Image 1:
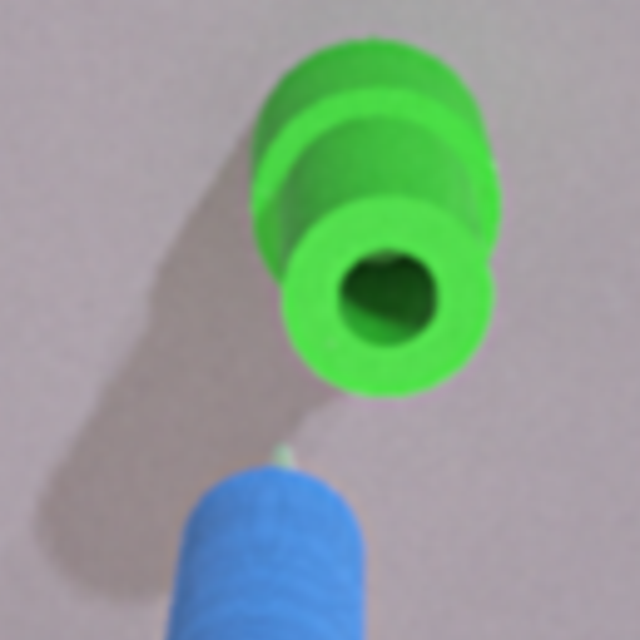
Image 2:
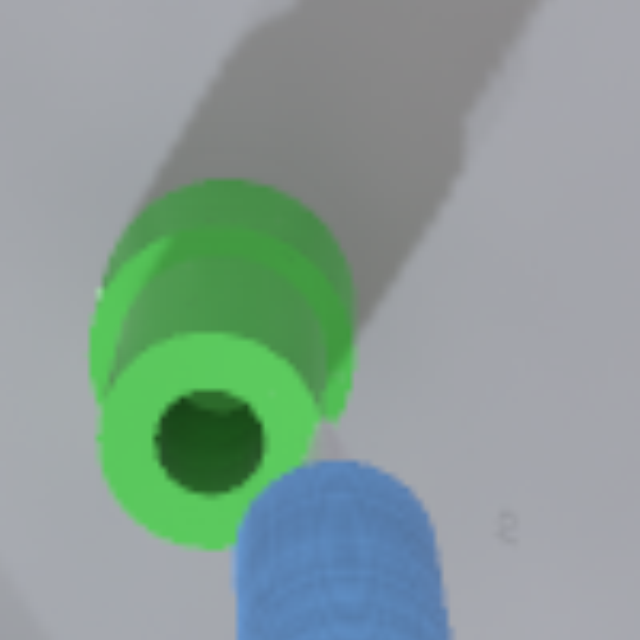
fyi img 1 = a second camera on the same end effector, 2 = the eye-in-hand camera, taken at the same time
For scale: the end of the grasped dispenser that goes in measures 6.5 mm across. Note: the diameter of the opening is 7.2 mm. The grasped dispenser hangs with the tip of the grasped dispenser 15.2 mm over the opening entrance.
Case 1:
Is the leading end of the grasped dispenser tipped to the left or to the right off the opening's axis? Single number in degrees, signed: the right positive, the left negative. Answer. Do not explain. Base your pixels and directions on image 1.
+2.1
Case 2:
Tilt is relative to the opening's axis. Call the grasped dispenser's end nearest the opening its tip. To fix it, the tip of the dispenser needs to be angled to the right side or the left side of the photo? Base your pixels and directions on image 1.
It needs to be angled to the left side.
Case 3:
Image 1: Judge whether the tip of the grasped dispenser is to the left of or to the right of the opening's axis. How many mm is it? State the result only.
8 mm left
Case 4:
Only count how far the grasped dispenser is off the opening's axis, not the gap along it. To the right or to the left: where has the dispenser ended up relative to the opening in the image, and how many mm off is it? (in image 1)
To the left, 8 mm
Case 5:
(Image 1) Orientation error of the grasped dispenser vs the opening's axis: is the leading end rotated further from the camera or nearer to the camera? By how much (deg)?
3.7° further
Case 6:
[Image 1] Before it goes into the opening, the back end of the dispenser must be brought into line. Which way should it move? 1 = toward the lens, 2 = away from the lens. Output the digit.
2
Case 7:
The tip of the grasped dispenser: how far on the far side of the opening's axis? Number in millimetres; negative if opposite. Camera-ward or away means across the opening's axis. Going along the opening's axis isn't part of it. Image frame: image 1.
+5
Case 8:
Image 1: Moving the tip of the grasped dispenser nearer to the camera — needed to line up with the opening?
Yes
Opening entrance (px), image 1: (387, 298)
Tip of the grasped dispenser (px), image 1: (280, 453)
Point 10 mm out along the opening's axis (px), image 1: (394, 347)
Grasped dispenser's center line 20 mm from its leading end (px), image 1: (271, 556)
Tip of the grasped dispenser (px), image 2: (324, 429)
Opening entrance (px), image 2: (210, 442)
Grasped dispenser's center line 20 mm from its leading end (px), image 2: (335, 556)
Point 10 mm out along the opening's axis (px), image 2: (203, 490)
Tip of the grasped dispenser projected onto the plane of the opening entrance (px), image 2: (326, 360)
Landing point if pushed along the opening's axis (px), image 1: (277, 373)
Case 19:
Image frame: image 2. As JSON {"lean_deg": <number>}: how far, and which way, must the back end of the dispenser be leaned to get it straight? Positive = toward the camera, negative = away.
{"lean_deg": 3.2}
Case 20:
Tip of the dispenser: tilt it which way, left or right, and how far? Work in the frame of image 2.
2.7° to the right
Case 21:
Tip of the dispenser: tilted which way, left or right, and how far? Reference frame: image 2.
2.7° to the left
